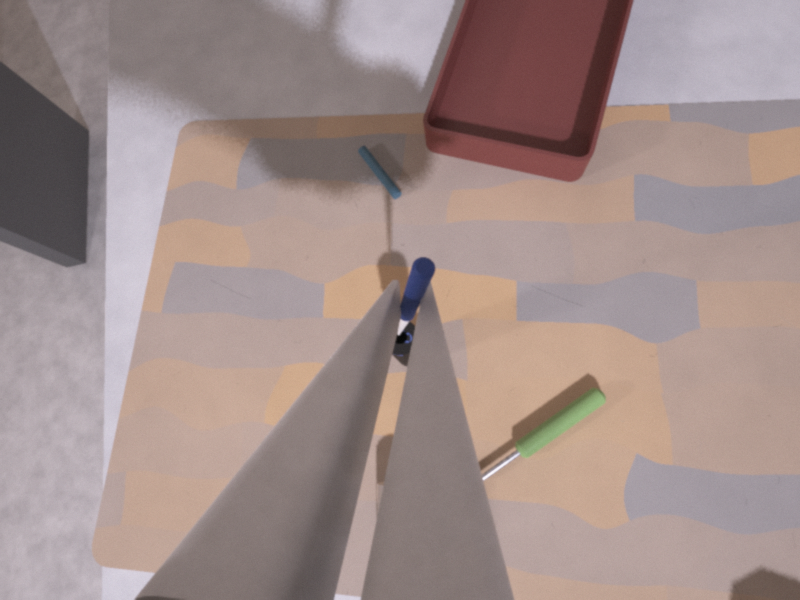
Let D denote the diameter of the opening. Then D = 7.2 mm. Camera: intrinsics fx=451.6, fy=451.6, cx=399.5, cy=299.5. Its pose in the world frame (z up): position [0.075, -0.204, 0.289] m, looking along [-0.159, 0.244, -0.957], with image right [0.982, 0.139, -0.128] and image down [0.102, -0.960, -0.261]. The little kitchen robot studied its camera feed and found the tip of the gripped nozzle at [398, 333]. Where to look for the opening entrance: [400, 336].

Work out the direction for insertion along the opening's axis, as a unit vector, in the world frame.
[0.00, 0.00, -1.00]
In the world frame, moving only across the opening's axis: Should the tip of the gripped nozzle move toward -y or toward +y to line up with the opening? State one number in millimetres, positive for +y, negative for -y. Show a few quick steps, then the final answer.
Move to the right ≈ 0.2 mm, along [0.99, 0.14, 0.00]
Move toward the bottom of the picture ≈ 0.6 mm, along [0.14, -0.99, 0.00]
y: 0.2 × 0.14 + 0.6 × -0.99 = -0.6 mm
Answer: -0.6
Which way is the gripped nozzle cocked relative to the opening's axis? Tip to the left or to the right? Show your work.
Tip at [398, 333]
50 mm back along its center line: [407, 309]
If it were straight, that would be at [381, 308]
The difference has a component of 26.3 px to the right
At about 2.64 px/mm, that's 26.3 / 2.64 = 10.0 mm
Its upper end leans asin(10.0 / 50) = 12° that way, so its tip points to the left
Answer: left
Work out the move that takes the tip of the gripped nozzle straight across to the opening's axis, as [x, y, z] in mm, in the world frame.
[0.3, -0.6, 0.0]
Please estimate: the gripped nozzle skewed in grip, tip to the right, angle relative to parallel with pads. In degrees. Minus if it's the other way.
-12
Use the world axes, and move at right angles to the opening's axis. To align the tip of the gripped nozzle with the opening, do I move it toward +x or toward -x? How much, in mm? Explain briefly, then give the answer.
Move to the right ≈ 0.2 mm, along [0.99, 0.14, 0.00]
Move toward the bottom of the picture ≈ 0.6 mm, along [0.14, -0.99, 0.00]
x: 0.2 × 0.99 + 0.6 × 0.14 = 0.3 mm
Answer: +x, 0.3 mm
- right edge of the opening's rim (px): [407, 336]
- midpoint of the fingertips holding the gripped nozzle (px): [412, 298]
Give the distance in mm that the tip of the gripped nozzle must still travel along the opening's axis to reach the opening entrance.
Hard to tell from nearly end-on: roughly 0 to 18 mm. A look from the side would help.
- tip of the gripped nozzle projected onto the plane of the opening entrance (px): [399, 335]
